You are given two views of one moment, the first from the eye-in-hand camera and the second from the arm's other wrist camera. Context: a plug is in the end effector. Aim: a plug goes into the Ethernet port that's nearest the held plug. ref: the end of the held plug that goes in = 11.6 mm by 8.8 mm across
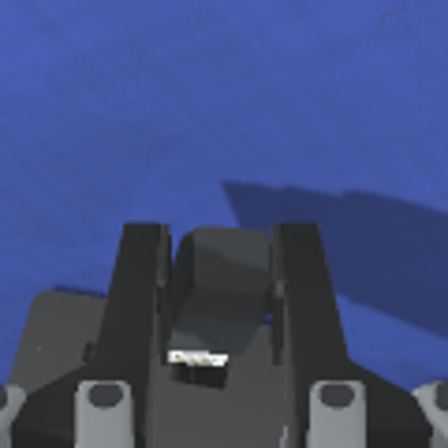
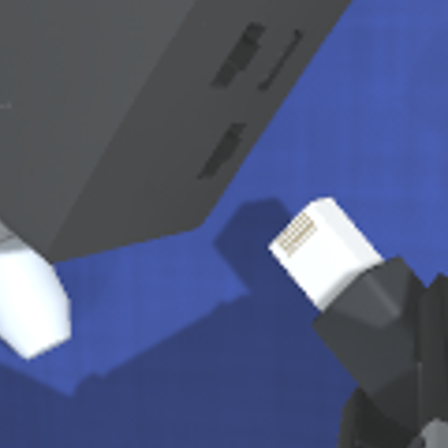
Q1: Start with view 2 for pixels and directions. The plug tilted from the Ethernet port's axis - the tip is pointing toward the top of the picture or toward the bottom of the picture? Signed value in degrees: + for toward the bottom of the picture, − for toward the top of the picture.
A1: -12

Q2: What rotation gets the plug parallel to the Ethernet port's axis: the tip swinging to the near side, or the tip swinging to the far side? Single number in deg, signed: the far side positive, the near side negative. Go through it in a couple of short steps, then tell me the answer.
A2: If it were straight, the plug would be seen about 76° from end-on
It's seen about 77° from end-on
Its rear end leans 77 - 76 = 1° to the far side, so its tip points to the near side
So: 1

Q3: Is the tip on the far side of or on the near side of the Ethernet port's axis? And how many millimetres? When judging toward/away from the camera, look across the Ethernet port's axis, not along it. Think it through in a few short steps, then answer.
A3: View 2: tip at (298, 221), Ethernet port at (222, 150)
View 1: tip at (193, 347), Ethernet port at (199, 371)
Let g be the gap along the axis, d the offset away from view 2's camera, and s the offset downward in view 2
s ≈ 1.5 mm
In view 2 it looks 17.5 mm out along the axis: 0.94 g + 0.33 d = 17.5
In view 1 it looks 4.5 mm out along the axis: 0.43 g + 0.78 d - 0.46 s = 4.5
Solving: g = 20.2 mm, d = -4.5 mm
So: 4.5 mm to the near side

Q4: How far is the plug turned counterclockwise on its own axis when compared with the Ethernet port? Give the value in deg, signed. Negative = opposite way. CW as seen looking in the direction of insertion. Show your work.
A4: Across its tip, its midline runs from (278, 242) to (319, 198)
Matched to the Ethernet port, that would run from (275, 243) to (322, 198)
So it's rolled about 10° counterclockwise
So: 10
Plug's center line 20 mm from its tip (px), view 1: (210, 307)
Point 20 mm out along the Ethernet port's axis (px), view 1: (197, 326)
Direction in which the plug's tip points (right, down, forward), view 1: [-0.18, 0.40, 0.90]
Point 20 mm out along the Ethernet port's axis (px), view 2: (308, 217)
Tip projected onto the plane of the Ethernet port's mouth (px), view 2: (210, 152)
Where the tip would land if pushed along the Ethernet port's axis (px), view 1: (195, 391)

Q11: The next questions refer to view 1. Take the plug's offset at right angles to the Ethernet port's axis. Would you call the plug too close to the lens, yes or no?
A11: Yes

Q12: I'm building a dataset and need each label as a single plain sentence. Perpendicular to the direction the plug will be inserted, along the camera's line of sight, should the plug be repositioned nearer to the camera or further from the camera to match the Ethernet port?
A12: It should be repositioned further from the camera.
